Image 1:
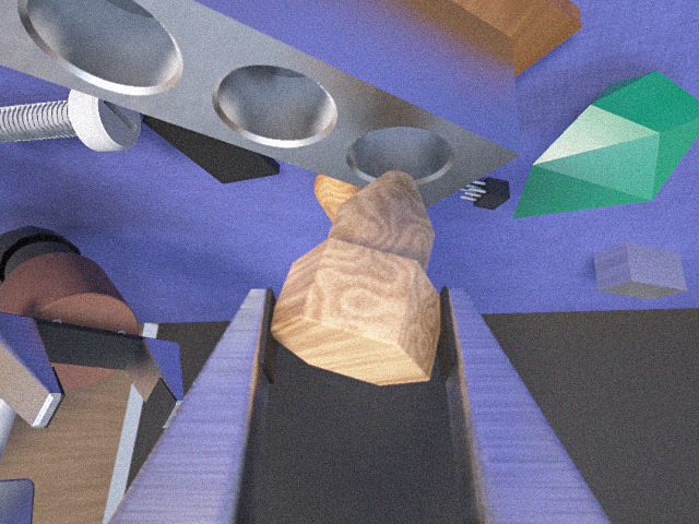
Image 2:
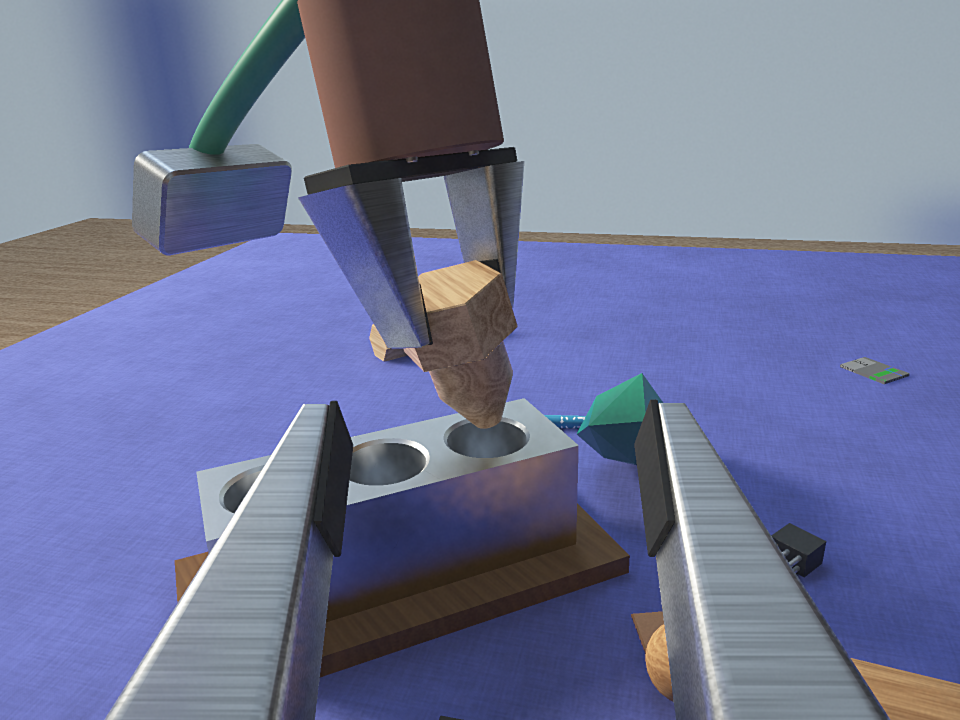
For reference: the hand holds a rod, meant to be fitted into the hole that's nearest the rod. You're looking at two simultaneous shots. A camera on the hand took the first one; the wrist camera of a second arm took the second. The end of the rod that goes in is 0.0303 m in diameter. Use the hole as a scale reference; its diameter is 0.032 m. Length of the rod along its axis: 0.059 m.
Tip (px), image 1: (398, 182)
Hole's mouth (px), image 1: (399, 160)
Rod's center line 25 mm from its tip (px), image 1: (378, 246)
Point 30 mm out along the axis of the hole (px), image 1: (397, 246)
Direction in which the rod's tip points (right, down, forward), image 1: [0.28, -0.84, 0.46]
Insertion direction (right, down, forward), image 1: [0.06, -0.94, 0.34]
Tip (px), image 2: (488, 420)
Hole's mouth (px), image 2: (486, 435)
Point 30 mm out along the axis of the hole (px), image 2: (484, 367)
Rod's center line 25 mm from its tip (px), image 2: (470, 367)
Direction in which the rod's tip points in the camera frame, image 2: [0.29, 0.84, 0.46]
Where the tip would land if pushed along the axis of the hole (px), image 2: (489, 436)
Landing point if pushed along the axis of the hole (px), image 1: (398, 162)
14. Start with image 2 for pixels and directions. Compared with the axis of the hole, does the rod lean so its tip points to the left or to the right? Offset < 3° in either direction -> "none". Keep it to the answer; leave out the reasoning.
Right
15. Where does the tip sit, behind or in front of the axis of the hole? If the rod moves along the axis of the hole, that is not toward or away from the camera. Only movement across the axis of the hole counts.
In front
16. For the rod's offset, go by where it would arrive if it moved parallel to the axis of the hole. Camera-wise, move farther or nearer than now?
Farther
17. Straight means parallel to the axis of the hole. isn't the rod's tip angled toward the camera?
no
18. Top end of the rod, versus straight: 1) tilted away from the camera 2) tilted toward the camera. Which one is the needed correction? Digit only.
1
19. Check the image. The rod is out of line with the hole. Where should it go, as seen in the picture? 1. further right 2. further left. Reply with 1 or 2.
2
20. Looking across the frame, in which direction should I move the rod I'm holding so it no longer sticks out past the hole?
To the left.
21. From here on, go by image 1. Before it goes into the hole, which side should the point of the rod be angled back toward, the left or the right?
It should be angled back toward the left.
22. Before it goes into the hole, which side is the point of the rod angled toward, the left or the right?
It's angled toward the right.
